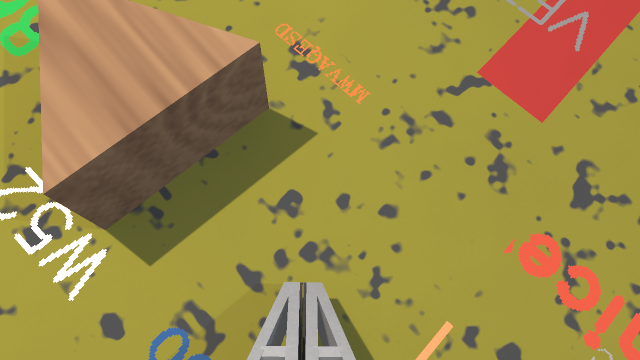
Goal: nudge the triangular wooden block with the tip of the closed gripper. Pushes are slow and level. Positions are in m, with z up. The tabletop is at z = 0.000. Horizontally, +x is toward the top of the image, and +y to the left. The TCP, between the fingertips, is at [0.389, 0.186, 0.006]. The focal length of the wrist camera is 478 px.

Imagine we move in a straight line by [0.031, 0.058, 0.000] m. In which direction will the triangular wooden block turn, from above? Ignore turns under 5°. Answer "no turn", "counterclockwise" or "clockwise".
clockwise

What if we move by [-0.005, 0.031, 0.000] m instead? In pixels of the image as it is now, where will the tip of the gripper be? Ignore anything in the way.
[184, 314]
